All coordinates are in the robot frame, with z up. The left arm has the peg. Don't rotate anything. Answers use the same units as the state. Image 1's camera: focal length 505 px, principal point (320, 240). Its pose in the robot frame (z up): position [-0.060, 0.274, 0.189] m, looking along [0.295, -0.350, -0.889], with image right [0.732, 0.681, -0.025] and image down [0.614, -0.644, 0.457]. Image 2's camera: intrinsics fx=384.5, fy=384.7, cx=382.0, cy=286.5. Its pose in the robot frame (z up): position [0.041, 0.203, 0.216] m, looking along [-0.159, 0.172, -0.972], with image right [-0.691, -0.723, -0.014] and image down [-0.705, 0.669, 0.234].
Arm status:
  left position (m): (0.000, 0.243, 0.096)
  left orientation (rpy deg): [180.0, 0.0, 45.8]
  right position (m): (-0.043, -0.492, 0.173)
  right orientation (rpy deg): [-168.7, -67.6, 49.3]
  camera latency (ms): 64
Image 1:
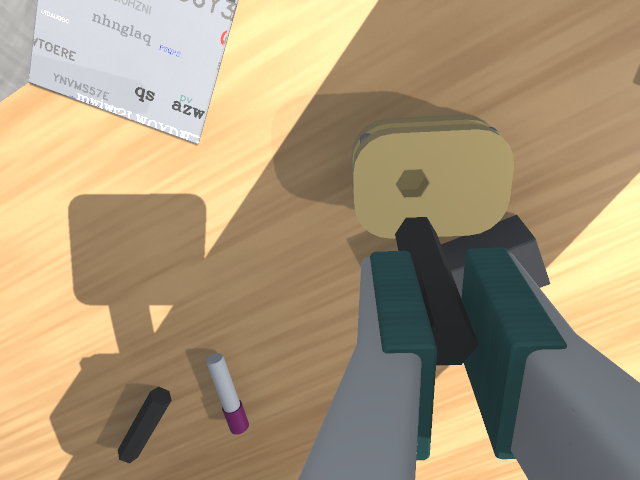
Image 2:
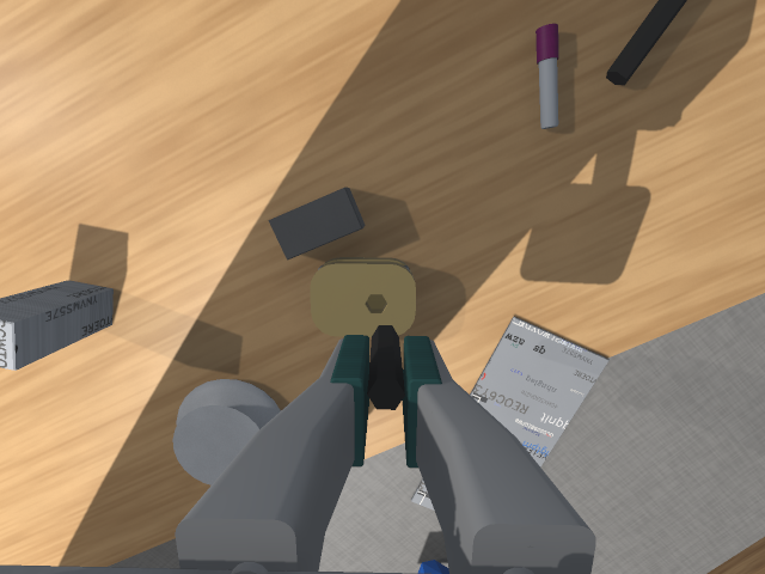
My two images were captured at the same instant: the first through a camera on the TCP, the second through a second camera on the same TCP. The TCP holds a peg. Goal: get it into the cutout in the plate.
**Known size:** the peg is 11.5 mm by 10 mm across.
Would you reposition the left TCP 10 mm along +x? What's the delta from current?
(0.010, 0.000, 0.000)
